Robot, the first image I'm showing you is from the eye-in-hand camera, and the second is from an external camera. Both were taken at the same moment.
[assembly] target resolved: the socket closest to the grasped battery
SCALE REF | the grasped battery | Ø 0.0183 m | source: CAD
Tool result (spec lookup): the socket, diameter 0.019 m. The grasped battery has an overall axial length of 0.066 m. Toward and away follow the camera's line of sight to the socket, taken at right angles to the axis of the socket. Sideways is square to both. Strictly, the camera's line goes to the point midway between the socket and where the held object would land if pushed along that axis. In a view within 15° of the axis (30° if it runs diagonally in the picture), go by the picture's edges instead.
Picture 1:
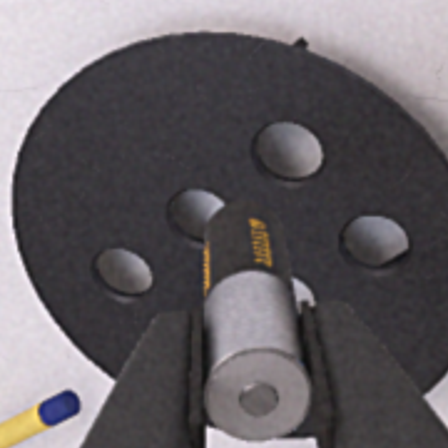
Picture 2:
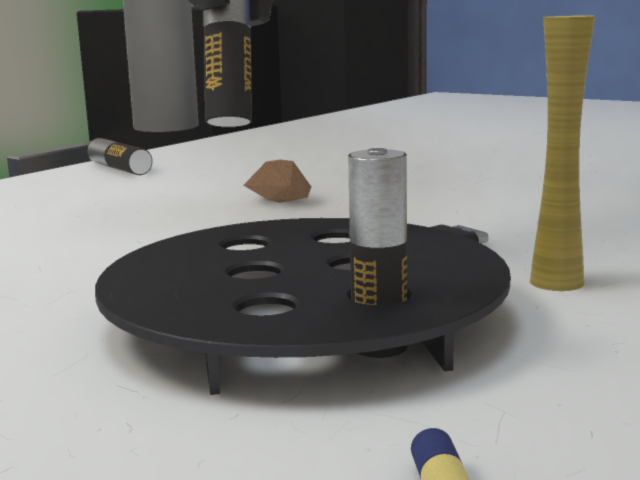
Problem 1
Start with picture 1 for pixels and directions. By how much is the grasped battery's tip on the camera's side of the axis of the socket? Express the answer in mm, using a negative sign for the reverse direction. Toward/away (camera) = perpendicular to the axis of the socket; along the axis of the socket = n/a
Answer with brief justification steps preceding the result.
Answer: Picture 1: tip at [244, 236], socket at [287, 154]
Picture 2: tip at [228, 121], socket at [245, 242]
Let g be the gap along the axis, d the offset away from picture 1's camera, and s the offset to the right in picture 1
s ≈ -1.4 mm
In picture 1 it looks 21.2 mm out along the axis: 0.54 g + 0.84 d = 21.2
In picture 2 it looks 47.1 mm out along the axis: 0.96 g - 0.23 d + 0.13 s = 47.1
Solving: g = 47.9 mm, d = -5.6 mm
Answer: +5.6
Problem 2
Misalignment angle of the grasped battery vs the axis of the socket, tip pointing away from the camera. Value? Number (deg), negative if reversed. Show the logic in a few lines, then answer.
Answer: Tip at [244, 236]
50 mm back along its center line: [254, 349]
If it were straight, that would be at [173, 388]
The difference has a component of 56.2 px toward the camera
At about 3.9 px/mm, that's 56.2 / 3.9 = 14.4 mm
Its tail end leans asin(14.4 / 50) = 17° that way, so its tip points away from the camera
Answer: +17
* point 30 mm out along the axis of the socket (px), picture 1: [260, 213]
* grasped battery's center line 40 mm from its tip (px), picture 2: [227, 21]
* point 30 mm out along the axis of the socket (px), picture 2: [241, 168]
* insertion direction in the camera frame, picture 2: [0.03, 0.96, 0.27]
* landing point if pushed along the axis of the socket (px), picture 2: [235, 240]
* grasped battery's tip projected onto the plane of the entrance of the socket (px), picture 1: [289, 137]
